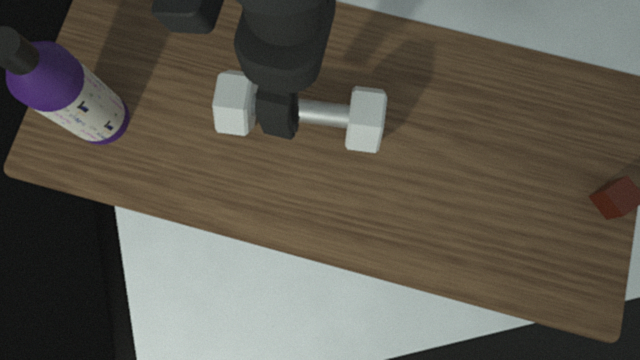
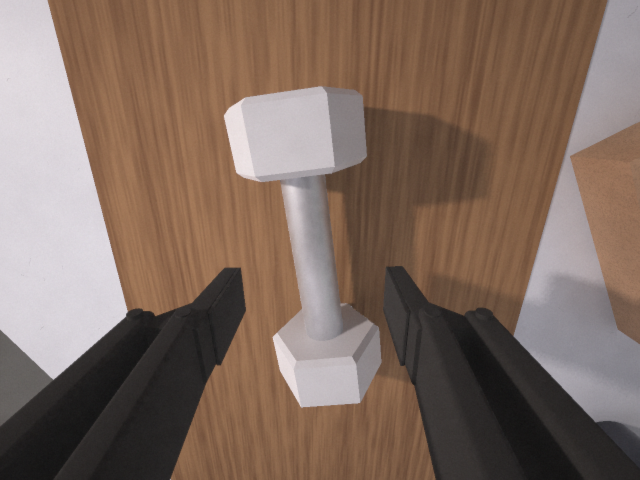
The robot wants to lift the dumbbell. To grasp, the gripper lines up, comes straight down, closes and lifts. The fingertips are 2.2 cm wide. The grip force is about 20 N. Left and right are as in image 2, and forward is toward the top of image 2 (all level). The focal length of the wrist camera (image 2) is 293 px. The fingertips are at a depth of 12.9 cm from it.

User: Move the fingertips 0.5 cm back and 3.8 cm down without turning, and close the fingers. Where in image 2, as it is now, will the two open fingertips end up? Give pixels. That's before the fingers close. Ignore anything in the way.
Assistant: (262, 264) and (371, 263)

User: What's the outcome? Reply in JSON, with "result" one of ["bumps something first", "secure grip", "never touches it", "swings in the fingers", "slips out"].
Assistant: {"result": "slips out"}

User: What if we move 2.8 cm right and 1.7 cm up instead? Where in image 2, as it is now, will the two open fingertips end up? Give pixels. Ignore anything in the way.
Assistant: (303, 313) and (466, 312)

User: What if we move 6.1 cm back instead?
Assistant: (254, 394) and (375, 395)
